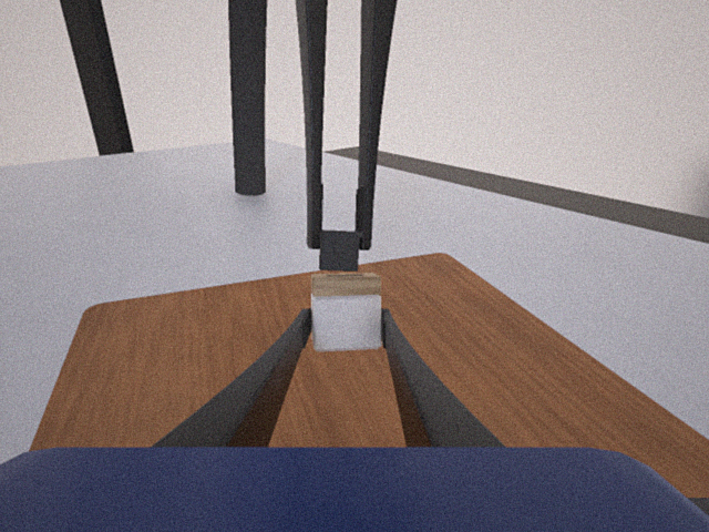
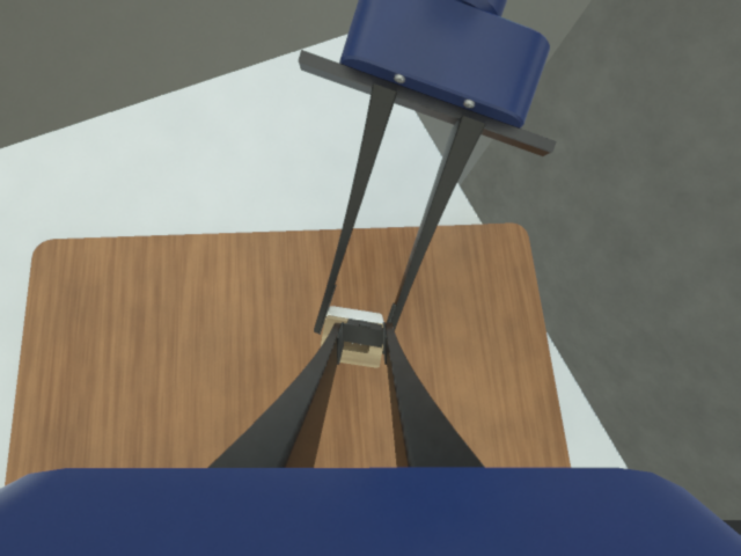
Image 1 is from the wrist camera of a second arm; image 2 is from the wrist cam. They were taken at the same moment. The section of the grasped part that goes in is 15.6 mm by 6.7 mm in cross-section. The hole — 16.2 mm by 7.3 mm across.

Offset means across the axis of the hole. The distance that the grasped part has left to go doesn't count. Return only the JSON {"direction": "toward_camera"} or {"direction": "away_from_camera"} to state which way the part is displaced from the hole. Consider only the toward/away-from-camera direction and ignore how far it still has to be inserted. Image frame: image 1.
{"direction": "toward_camera"}

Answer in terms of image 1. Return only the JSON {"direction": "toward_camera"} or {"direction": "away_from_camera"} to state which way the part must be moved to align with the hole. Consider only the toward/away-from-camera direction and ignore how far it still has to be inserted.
{"direction": "away_from_camera"}

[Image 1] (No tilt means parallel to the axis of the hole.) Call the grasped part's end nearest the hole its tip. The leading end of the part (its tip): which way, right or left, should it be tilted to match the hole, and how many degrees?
Right, 3°

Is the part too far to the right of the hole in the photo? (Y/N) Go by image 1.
N
